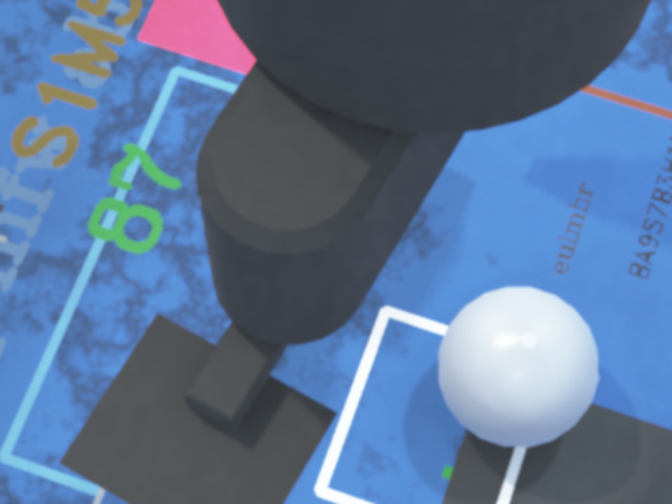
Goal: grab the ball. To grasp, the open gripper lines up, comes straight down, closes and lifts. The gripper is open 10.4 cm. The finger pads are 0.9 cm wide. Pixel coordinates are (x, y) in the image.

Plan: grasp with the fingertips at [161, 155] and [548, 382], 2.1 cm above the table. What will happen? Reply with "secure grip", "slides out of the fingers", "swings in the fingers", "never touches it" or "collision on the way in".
collision on the way in
